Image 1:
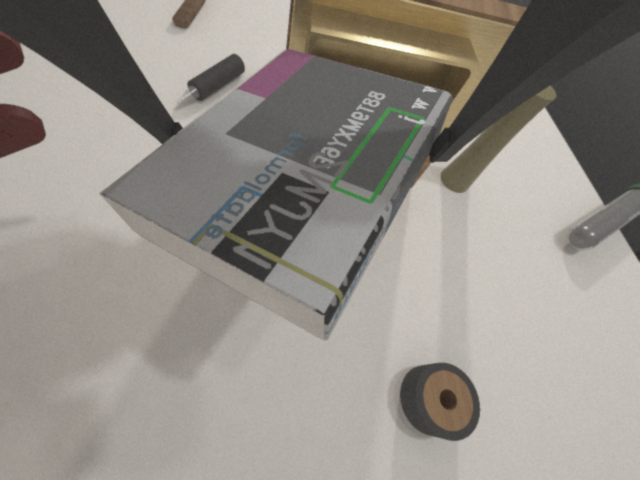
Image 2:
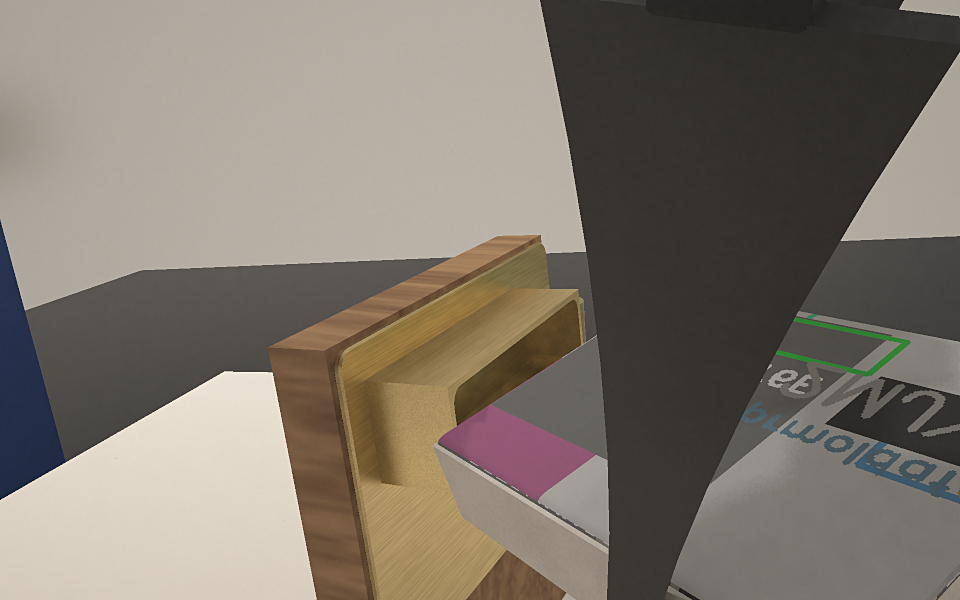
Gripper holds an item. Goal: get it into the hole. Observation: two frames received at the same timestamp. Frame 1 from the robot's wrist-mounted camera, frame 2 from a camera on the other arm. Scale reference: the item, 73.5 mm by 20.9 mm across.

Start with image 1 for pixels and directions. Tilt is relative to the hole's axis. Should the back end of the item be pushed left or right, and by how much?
Right, 27°
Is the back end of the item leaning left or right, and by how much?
Left, 27°
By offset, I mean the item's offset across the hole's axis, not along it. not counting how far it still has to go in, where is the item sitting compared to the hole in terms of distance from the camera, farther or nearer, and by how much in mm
nearer, 10.5 mm
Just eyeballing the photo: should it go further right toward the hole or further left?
It should go further right.
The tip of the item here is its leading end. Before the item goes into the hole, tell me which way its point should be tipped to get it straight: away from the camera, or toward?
Toward
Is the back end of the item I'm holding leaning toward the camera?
Yes.
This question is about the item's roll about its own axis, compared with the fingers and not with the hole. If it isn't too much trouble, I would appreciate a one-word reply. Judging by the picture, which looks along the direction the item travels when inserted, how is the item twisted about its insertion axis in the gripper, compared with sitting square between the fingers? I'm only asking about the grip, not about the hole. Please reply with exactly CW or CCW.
CCW
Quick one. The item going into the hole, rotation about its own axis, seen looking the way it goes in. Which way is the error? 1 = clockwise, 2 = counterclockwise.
2
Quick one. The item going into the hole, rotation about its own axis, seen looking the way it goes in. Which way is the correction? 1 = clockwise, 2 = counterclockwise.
1
